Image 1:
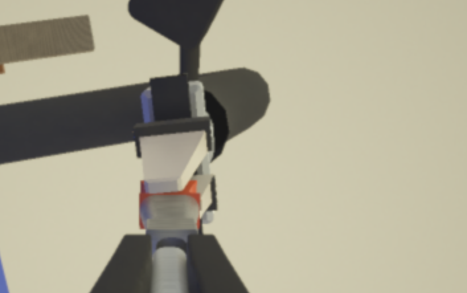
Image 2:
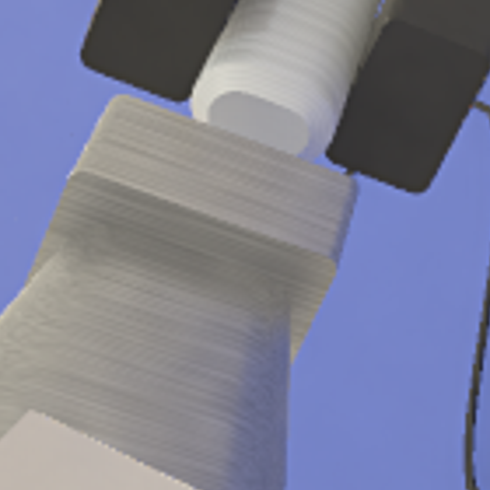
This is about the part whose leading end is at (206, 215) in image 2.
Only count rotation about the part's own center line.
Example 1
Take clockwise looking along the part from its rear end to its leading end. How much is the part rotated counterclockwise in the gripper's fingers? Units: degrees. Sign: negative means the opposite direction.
+7
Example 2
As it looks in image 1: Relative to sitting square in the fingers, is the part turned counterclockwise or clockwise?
clockwise
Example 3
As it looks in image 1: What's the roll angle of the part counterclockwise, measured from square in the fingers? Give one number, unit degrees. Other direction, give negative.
-7
